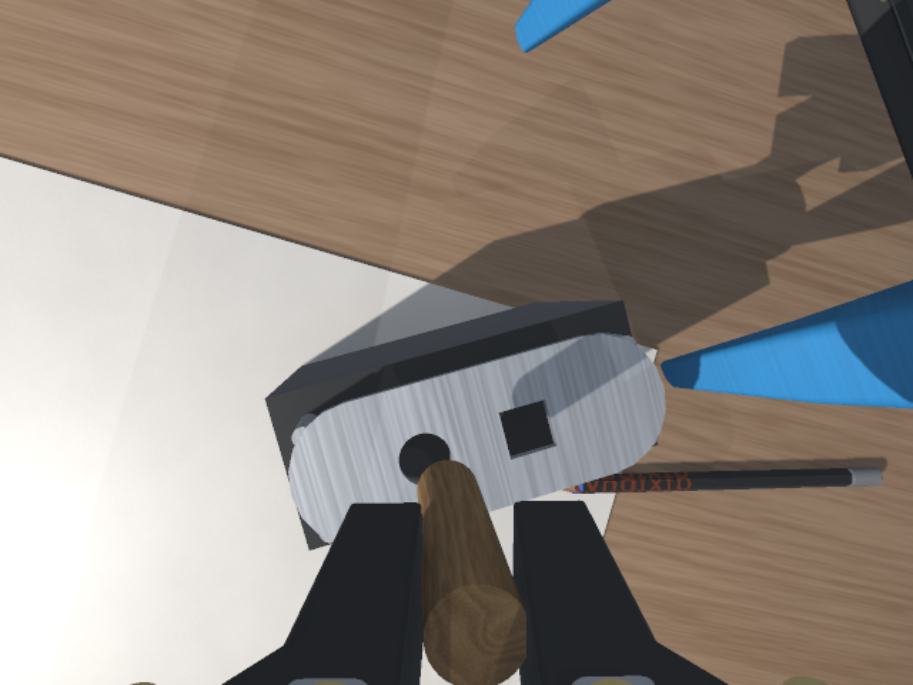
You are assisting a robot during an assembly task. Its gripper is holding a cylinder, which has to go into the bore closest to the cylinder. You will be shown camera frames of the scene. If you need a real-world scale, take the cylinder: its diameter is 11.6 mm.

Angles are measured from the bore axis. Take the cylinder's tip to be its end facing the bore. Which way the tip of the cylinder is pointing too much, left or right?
It points too much to the right.
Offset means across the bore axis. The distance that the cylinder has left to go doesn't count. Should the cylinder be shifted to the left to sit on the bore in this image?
Yes
